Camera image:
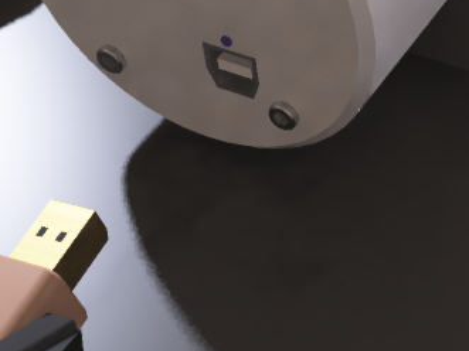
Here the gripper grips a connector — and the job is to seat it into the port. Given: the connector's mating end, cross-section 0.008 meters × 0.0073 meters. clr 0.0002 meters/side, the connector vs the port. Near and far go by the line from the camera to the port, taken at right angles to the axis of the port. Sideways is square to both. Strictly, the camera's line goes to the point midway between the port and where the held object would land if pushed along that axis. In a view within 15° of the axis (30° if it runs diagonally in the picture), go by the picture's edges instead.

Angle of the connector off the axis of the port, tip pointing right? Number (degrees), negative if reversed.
-6
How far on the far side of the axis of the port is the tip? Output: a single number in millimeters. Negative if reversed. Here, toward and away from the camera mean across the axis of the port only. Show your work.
Tip at [84, 219], port at [232, 71]
Gap along the axis ≈ 40.0 mm
Pushed straight in, it lands at [230, 58]
Its miss has a component of 8.3 px closer to the camera
Scale that way ≈ 3.73 px/mm
Offset = 8.3 / 3.73 = 2.2 mm
Final answer: -2.2
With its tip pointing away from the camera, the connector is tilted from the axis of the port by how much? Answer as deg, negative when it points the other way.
-8
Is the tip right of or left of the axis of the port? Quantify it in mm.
1.6 mm left
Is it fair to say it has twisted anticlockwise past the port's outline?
Yes
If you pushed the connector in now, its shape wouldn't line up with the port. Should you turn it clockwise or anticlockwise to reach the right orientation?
Turn it clockwise.
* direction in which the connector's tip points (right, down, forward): [0.39, -0.76, 0.52]
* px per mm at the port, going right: 6.2
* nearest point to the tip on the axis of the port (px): [87, 232]
